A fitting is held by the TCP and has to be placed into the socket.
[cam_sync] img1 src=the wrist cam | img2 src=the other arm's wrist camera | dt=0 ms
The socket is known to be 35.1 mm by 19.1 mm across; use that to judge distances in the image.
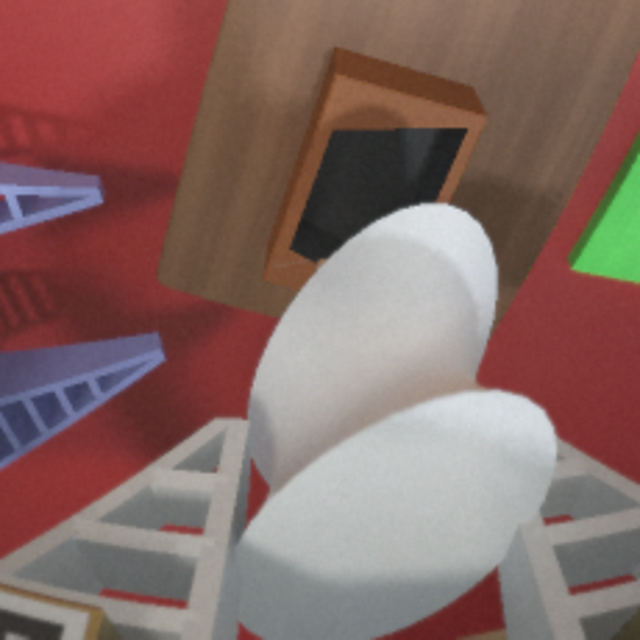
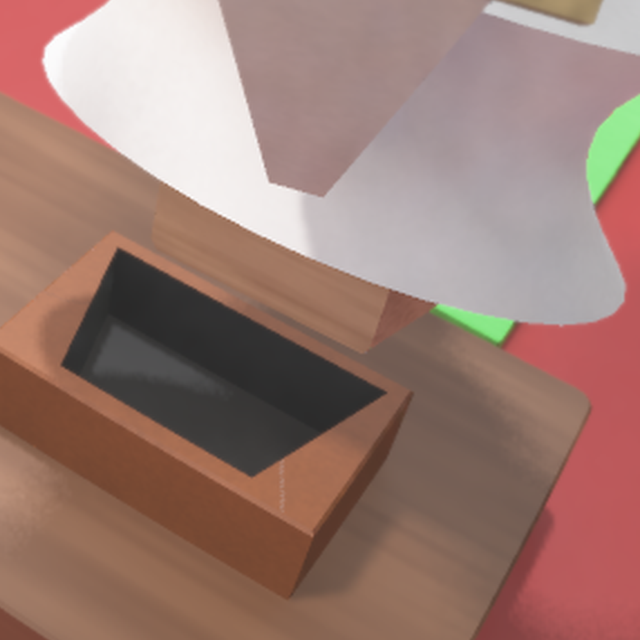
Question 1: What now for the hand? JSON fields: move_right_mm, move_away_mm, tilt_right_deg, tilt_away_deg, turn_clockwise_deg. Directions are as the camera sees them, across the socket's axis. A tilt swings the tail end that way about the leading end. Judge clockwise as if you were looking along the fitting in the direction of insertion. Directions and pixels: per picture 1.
{"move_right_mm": 2.5, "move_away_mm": -6.3, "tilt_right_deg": 0, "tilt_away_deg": 0, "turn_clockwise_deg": 1}
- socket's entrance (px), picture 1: (369, 208)
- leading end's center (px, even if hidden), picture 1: (359, 328)
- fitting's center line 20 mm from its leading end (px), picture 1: (364, 445)
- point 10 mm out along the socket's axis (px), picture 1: (372, 246)
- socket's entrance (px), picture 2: (203, 366)
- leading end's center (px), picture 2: (298, 252)
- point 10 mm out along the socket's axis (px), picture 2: (218, 298)
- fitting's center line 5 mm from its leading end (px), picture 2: (309, 210)
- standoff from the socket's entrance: 20.3 mm
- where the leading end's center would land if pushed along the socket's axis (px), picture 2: (258, 397)
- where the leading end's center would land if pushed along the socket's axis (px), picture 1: (355, 241)
